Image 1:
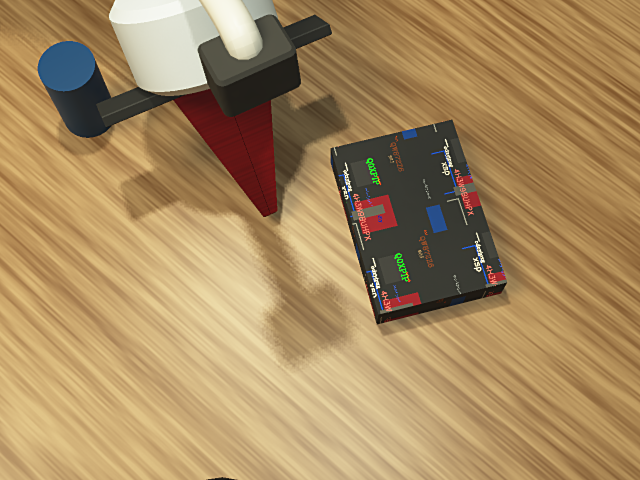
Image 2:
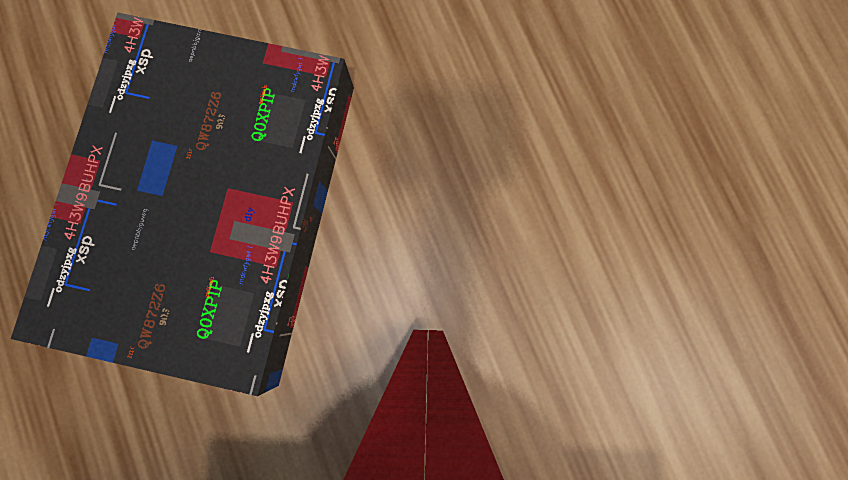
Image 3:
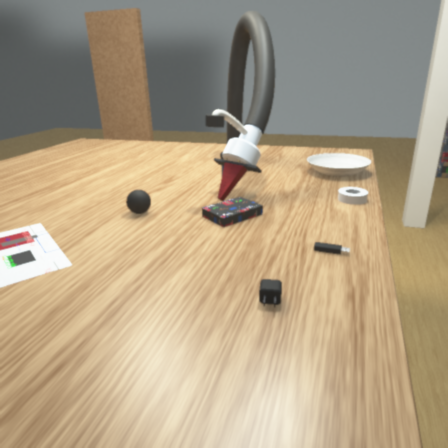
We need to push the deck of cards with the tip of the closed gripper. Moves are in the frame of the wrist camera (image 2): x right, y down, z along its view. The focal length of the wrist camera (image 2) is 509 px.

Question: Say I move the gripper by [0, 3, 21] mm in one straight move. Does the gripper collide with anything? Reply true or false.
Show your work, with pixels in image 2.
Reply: Path of the gripper's tip: [427, 345] to [427, 341]
Height above the table: 6 mm to -15 mm
After 3 mm, a finger hits the table at [441, 365].
Answer: true

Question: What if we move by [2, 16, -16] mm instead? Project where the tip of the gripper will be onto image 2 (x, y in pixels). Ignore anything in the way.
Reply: [434, 420]

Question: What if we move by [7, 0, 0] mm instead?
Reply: [452, 345]
